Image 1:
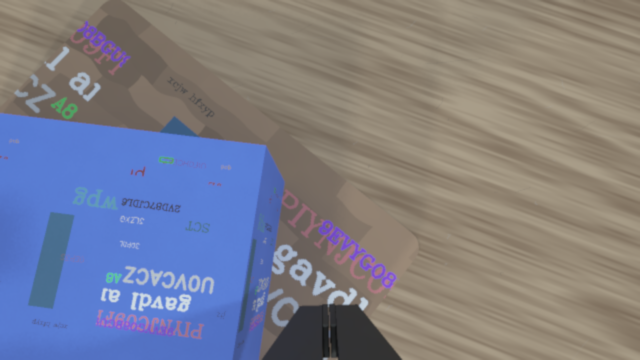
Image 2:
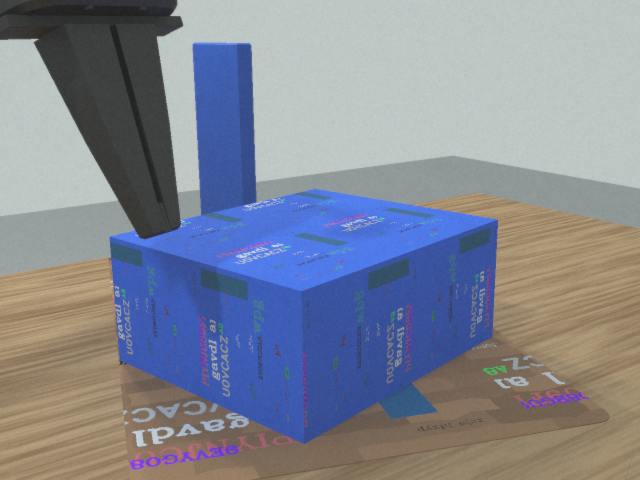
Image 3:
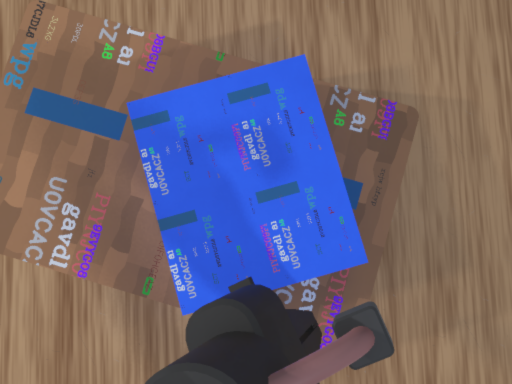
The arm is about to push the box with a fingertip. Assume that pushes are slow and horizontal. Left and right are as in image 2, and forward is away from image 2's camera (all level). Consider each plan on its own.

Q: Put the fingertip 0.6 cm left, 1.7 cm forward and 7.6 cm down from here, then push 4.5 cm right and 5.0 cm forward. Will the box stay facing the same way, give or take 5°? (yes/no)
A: yes

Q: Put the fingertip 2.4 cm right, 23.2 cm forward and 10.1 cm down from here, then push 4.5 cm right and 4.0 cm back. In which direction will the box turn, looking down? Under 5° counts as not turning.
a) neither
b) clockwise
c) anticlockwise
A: b

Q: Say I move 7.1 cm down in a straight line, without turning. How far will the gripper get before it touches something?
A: All the way
